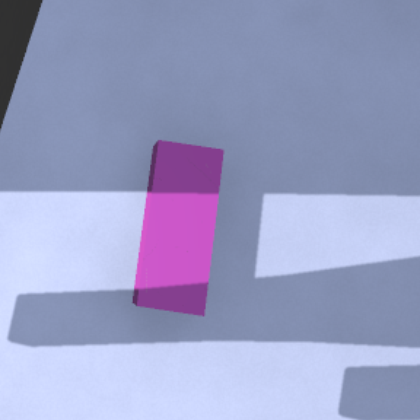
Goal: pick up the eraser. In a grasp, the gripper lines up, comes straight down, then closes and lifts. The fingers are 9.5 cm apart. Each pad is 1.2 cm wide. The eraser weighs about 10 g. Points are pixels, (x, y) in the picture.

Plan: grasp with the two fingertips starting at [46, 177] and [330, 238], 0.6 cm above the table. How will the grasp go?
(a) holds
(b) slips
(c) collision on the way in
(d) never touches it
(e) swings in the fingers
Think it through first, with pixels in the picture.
Way in: clear.
The fingers overlap it by 0.6 cm from their tips.
Width at the pads: 2.1 cm
Once gripped, the pads press on it head-on.
Weight: about 10 g
Center of mass: [177, 227], 0.7 cm horizontally from the middle of where it's gripped
The pads can hold that.
Answer: a
